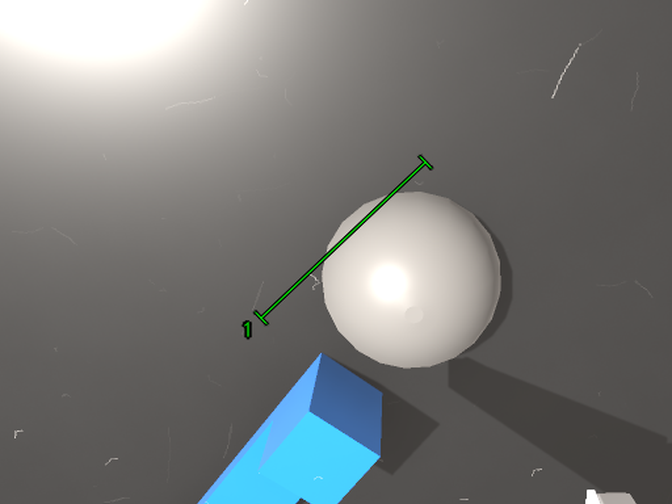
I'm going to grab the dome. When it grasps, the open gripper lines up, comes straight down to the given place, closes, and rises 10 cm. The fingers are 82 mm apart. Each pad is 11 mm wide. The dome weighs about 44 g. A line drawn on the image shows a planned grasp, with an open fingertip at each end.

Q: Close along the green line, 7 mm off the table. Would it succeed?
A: No
